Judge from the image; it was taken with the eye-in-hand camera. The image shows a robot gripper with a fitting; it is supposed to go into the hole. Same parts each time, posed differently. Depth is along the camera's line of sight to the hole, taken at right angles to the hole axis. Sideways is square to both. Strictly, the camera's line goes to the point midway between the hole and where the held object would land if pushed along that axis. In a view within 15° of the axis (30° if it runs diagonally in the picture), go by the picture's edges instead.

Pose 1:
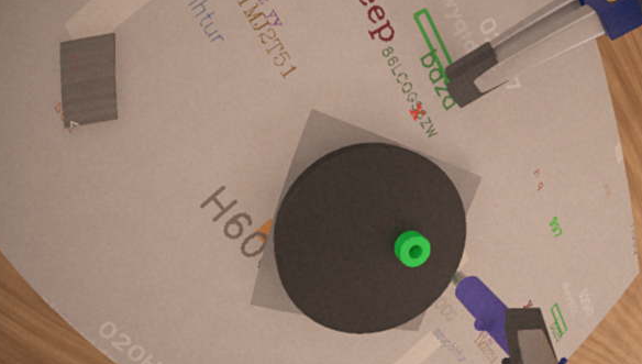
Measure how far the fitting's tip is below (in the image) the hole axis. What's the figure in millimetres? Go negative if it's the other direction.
-3.9

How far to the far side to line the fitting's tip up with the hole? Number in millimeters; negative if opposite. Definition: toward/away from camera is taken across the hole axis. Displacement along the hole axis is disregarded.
-5.0

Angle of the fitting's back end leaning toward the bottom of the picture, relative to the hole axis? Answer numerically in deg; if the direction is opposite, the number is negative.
+4.5

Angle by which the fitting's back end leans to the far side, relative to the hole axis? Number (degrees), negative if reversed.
+6.0
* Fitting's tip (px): [457, 277]
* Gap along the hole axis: 26.0 mm

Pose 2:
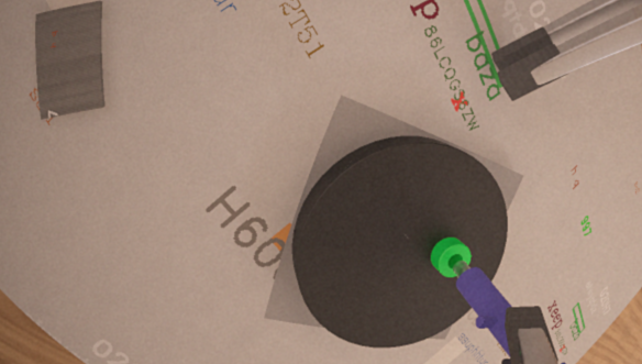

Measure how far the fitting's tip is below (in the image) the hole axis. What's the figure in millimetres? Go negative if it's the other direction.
+0.3

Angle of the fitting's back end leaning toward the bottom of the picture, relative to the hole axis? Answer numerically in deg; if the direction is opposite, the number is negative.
+6.9

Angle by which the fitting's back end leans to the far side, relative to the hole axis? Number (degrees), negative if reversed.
+8.3
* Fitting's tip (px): [459, 266]
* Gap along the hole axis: 3.3 mm

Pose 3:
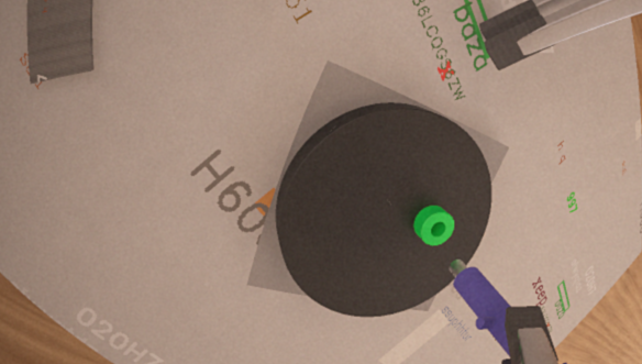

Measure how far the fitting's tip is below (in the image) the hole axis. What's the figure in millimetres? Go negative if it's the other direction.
+5.2

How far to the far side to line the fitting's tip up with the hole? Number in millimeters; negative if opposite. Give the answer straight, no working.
-8.1

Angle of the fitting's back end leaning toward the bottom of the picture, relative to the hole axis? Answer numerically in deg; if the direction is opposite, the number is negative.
+4.8

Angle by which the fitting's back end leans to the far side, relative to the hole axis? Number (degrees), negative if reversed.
+8.3
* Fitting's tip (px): [455, 265]
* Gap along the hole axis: 12.1 mm

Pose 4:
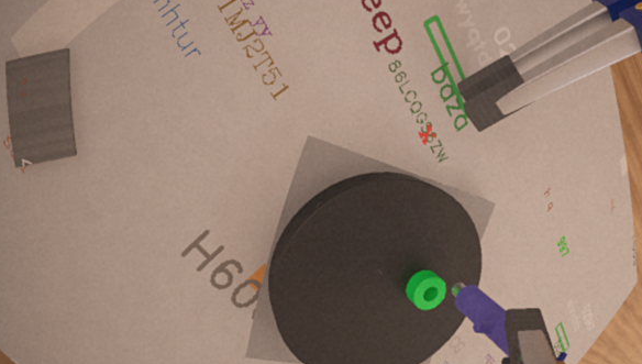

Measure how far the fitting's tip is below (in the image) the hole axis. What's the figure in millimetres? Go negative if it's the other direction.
-8.5

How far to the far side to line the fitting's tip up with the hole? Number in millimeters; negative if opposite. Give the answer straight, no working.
-6.4

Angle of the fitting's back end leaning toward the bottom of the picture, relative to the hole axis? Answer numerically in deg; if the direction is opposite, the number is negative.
+2.7

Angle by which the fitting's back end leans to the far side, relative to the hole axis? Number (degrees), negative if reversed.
-2.6
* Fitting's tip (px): [457, 288]
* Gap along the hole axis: 2.9 mm
